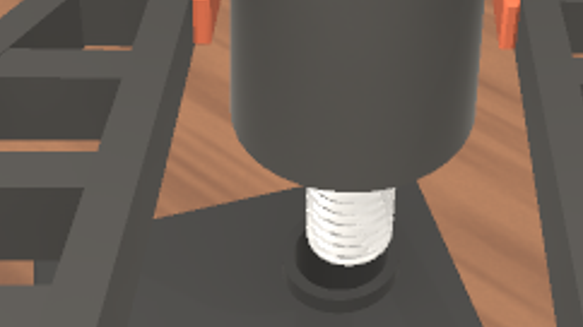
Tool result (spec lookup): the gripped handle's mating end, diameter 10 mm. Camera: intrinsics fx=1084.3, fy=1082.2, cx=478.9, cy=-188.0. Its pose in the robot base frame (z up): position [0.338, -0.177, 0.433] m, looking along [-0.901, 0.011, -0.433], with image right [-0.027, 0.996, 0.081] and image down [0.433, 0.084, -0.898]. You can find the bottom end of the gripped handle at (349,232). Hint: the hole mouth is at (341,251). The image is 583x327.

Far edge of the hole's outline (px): (343,215)
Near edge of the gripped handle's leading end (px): (348,266)
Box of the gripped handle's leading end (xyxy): [307, 201, 391, 266]
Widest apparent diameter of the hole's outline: 94 px
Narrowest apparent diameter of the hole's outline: 74 px
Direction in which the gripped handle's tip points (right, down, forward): [-0.08, 0.90, 0.43]
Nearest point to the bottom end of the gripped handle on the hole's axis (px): (342,243)
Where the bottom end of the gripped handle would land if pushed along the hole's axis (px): (349,240)
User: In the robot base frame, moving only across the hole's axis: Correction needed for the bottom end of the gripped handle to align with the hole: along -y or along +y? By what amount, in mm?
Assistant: -y, 1 mm
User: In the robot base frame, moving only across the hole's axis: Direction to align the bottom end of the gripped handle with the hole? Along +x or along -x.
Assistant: +x
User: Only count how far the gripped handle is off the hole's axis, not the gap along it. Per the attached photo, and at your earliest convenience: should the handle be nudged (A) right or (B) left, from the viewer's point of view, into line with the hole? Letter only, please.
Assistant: B
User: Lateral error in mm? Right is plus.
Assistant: 1 mm
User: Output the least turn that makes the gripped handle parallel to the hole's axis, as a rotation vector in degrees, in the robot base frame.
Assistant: [0, 0, 0]
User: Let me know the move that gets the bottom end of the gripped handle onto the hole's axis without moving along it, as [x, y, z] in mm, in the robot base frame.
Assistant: [1.5, -0.7, 0.0]
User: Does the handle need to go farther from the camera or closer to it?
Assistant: Closer to the camera, by 1 mm.
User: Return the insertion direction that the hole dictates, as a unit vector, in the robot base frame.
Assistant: [0.00, 0.00, -1.00]
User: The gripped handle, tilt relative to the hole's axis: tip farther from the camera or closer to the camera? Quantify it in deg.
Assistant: 0 degrees
